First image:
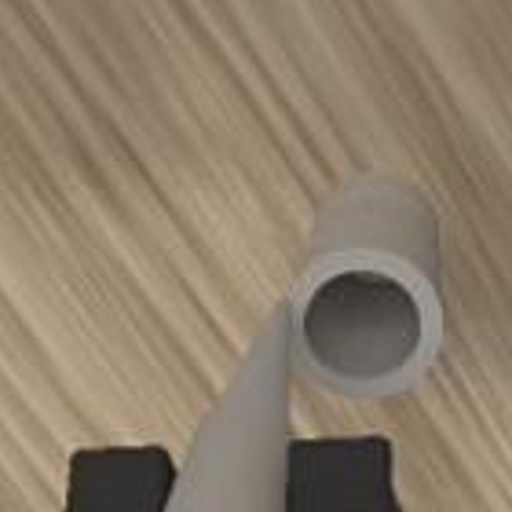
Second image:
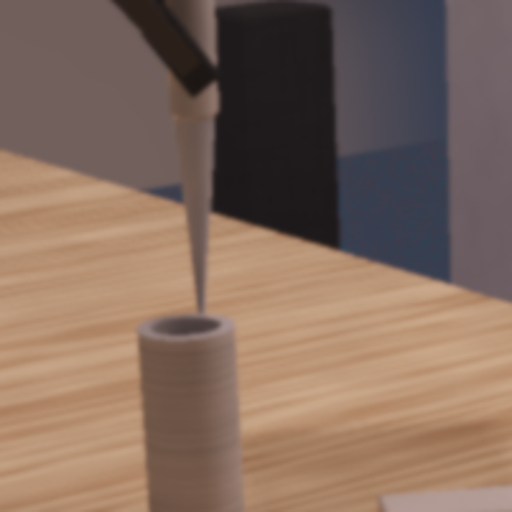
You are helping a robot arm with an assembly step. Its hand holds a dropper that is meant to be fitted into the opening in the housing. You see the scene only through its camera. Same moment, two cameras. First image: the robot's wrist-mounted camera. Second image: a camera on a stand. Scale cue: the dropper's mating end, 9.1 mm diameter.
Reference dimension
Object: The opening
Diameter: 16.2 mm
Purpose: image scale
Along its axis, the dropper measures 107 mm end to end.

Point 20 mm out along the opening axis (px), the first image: x=353, y=383
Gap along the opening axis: 0.2 mm
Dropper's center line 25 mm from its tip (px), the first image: x=265, y=368
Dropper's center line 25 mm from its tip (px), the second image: x=197, y=206
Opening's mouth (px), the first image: x=362, y=326
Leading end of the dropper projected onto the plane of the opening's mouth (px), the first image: x=284, y=301
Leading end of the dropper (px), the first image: x=283, y=301
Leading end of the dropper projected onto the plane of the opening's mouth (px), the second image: x=201, y=313
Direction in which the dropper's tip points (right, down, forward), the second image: [0.04, 0.94, 0.35]

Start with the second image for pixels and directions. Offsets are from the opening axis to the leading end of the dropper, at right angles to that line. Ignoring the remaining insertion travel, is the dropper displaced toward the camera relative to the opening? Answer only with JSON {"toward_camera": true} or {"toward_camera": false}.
{"toward_camera": false}

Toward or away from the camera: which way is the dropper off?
Away from the camera
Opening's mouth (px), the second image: x=185, y=326

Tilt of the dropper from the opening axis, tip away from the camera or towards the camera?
Away

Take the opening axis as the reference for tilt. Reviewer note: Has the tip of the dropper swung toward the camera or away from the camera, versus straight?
The tip has swung 2° away from the camera.

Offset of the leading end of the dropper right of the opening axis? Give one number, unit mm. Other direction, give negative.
3.7
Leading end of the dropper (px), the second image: x=201, y=312
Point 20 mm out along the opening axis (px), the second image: x=180, y=239

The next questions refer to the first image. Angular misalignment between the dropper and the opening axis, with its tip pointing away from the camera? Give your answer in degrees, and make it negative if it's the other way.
1

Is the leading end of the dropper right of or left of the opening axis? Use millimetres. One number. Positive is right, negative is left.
-11.3

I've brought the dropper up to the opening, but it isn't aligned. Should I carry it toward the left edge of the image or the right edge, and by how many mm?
The right edge, 11.3 mm
